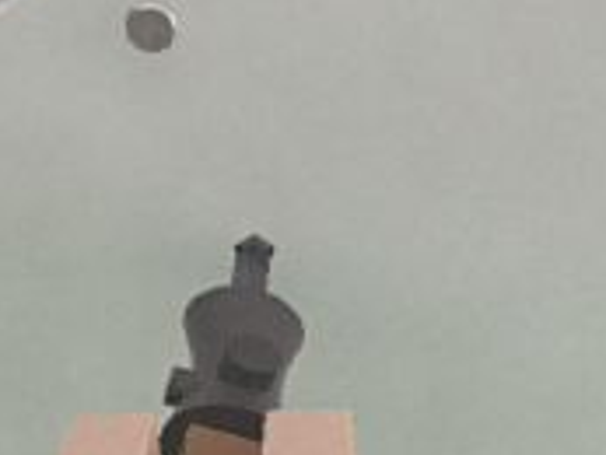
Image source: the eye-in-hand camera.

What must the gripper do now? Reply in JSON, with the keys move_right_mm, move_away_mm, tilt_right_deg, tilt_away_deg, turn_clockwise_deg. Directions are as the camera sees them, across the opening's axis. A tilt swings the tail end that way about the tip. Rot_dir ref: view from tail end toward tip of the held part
{"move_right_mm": 0.0, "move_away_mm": -0.2, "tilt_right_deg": 0, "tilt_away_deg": 0, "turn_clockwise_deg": 0}
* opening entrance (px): (254, 252)
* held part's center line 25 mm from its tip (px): (232, 411)
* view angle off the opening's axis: 32°
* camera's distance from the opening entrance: 13.3 cm
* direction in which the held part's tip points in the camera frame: [-0.01, -0.56, 0.83]
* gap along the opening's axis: 0.2 mm
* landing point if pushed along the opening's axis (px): (253, 254)
